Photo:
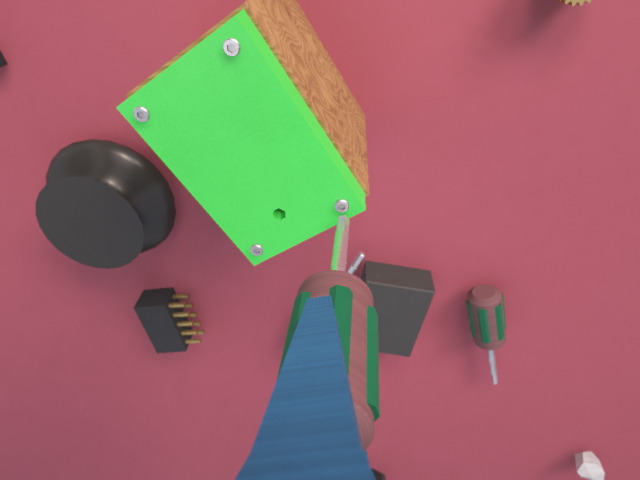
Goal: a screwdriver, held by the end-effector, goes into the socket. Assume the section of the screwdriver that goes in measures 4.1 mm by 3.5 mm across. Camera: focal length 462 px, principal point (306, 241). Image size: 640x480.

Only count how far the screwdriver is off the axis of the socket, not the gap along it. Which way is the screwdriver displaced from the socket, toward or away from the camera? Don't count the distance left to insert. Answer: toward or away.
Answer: toward
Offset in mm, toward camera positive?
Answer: 3 mm
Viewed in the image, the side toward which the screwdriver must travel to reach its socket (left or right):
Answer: Left
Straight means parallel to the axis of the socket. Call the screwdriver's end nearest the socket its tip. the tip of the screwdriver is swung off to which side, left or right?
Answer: right
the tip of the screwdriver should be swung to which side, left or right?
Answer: left
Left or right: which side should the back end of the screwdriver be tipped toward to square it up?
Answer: Right
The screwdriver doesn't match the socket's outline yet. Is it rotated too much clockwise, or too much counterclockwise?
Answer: It's rotated too much clockwise.
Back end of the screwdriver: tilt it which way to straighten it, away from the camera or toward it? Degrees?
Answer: Away from the camera, 3°
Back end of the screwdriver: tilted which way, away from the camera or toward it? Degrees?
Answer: Toward the camera, 3°
